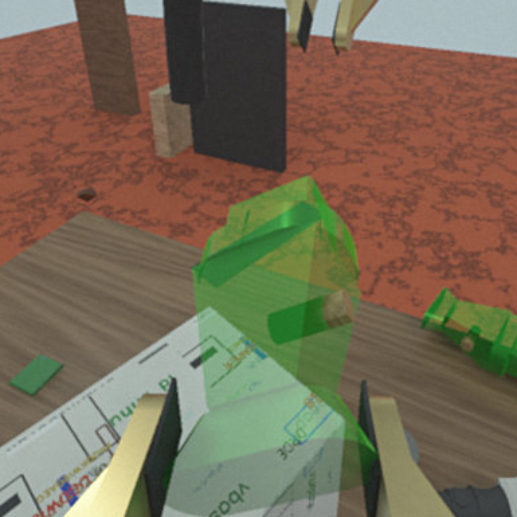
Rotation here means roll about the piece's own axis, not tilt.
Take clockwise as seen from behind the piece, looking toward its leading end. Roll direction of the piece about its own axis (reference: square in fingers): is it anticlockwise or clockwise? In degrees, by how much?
27 degrees anticlockwise

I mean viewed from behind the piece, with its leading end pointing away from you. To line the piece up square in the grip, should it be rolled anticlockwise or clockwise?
clockwise

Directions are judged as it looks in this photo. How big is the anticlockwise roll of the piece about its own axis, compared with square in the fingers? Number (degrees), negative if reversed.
+27

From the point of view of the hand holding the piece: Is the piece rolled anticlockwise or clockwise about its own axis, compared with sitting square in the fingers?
anticlockwise
